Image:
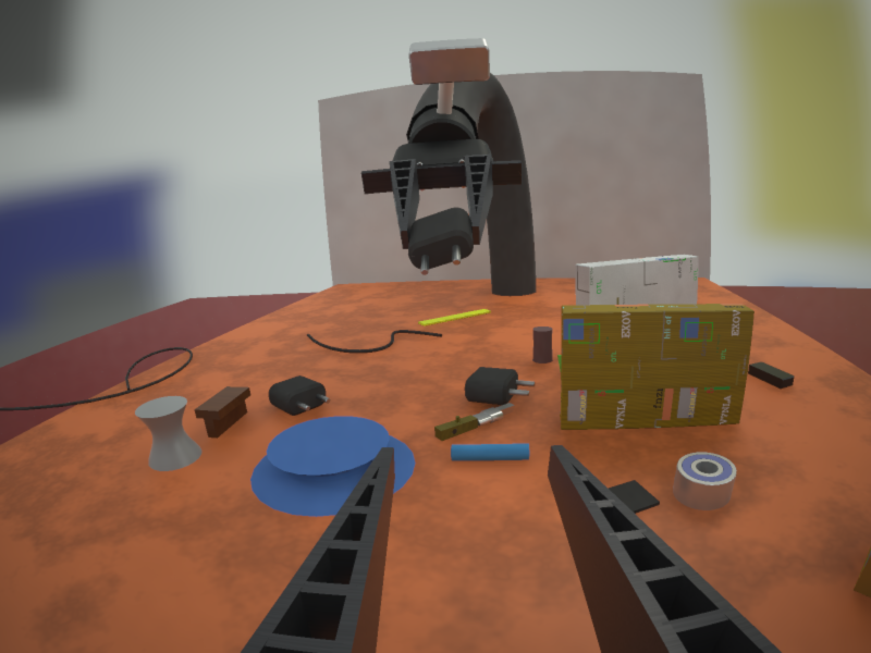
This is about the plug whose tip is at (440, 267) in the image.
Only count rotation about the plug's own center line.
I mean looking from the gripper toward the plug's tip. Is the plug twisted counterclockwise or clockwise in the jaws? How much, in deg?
Clockwise, 16.7°

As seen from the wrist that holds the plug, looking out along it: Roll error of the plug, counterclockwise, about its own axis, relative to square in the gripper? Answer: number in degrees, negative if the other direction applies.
-16.7

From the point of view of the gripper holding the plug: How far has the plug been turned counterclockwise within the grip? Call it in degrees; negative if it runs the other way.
-16.7

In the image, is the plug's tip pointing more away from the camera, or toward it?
Toward
